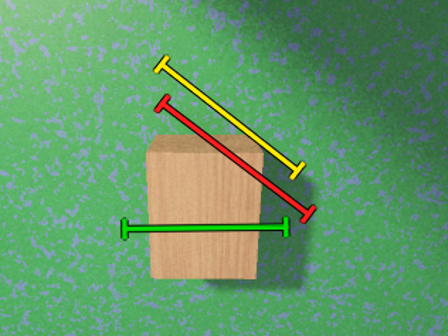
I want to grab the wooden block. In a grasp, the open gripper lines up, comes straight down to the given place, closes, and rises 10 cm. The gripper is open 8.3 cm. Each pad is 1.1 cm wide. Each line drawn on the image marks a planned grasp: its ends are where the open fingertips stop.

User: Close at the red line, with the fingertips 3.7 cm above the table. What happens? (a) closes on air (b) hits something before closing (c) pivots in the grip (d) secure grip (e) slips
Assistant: e
